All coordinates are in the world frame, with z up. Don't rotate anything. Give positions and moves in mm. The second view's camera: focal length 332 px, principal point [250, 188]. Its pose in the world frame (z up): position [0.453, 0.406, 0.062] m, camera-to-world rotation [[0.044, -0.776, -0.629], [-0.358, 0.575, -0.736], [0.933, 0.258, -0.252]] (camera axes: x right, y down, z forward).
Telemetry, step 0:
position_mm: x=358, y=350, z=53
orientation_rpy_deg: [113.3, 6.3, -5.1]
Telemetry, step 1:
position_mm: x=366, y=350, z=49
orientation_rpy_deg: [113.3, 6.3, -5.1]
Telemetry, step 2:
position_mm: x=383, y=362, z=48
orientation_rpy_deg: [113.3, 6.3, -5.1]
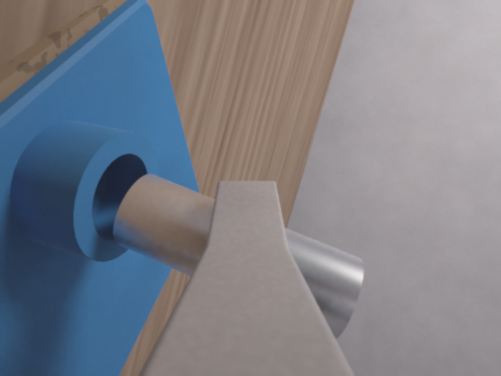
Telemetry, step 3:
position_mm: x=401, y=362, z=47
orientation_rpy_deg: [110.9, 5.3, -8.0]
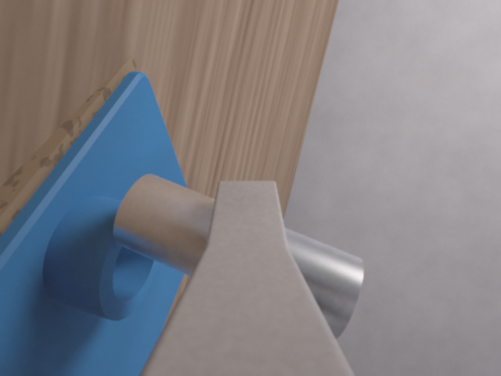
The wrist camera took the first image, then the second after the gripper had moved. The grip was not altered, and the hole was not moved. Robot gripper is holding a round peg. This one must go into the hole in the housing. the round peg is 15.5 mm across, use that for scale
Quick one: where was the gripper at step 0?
x=358, y=350, z=53
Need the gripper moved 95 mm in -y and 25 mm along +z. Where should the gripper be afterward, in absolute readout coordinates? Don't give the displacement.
x=401, y=267, z=72
